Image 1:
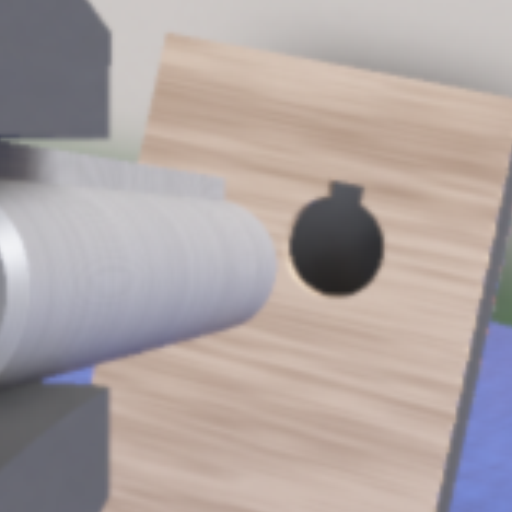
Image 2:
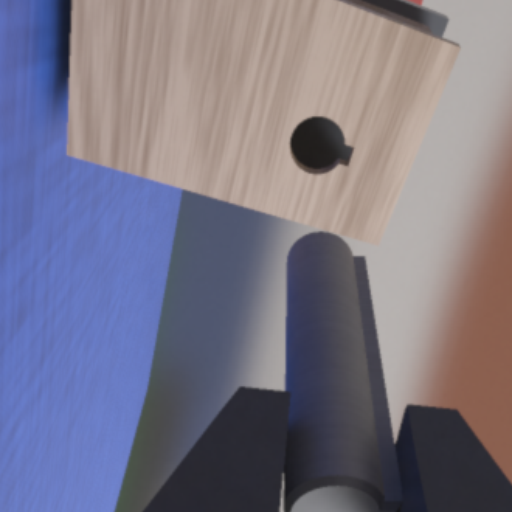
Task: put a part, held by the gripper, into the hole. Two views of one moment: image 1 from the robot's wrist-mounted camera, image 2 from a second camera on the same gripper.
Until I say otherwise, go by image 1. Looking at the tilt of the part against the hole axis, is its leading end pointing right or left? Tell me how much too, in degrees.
0.0°
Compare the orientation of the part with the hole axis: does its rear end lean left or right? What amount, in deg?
0.0°
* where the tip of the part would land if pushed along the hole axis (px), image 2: [313, 141]
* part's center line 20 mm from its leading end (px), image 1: [151, 270]
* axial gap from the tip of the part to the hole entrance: 60 mm
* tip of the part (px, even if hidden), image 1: [215, 265]
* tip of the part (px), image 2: [320, 260]
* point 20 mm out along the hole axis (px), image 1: [305, 248]
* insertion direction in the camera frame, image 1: [0.23, 0.05, 0.97]
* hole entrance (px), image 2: [317, 146]
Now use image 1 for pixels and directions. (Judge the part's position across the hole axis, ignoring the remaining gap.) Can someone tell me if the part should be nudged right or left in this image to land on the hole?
It should be nudged right.
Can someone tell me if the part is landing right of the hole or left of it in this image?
It's landing left of it.
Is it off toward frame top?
No
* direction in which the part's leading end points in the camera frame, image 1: [0.23, 0.05, 0.97]
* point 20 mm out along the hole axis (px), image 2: [319, 179]
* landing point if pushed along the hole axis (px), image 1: [326, 256]
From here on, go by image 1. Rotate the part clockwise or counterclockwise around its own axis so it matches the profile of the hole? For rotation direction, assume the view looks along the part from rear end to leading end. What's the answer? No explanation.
clockwise
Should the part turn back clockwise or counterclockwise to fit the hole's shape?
clockwise
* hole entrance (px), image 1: [333, 247]
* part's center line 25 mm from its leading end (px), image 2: [324, 339]
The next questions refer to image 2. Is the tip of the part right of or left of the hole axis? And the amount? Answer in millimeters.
left, 1 mm
